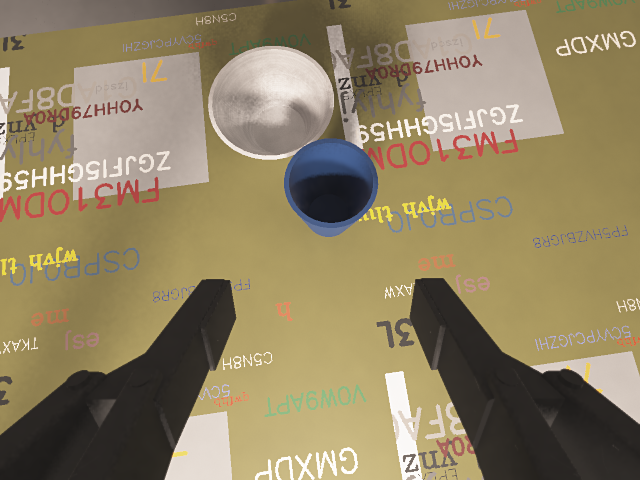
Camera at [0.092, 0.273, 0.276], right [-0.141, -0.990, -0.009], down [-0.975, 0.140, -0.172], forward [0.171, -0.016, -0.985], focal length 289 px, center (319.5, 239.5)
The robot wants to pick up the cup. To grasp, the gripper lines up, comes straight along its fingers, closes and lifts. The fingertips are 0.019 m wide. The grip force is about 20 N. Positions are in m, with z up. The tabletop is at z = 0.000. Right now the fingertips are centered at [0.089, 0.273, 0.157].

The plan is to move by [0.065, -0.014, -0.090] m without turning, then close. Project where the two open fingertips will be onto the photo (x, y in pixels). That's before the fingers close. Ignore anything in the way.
[280, 205] and [376, 204]

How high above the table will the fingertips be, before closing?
0.067 m

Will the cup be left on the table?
No
